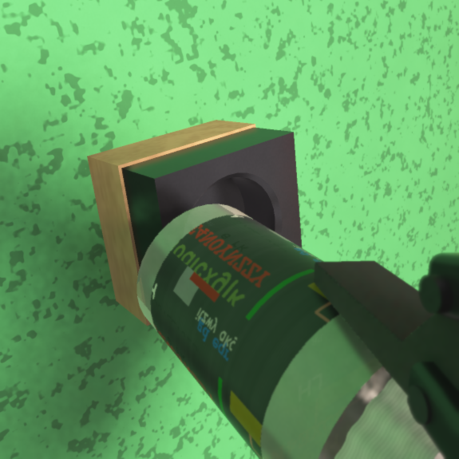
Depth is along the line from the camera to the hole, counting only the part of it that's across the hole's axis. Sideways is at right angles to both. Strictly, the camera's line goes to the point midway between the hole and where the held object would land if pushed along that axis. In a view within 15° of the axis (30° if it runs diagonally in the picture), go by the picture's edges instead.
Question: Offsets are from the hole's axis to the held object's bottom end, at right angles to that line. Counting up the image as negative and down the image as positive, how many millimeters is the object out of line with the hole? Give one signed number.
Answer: +14.8 mm

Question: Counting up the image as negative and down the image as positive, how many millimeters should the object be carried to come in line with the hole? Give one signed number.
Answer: -14.8 mm

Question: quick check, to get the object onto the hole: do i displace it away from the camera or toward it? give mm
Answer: away from the camera, 24.5 mm

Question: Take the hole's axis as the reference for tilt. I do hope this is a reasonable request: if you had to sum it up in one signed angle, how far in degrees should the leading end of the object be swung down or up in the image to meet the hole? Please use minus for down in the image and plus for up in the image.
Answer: -9°

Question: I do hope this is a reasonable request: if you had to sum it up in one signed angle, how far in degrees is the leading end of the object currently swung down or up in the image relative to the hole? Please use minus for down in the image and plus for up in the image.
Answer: +9°

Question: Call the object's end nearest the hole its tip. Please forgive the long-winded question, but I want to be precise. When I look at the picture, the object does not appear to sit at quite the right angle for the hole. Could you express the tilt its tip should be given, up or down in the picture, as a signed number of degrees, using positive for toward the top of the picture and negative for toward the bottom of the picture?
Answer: -9°
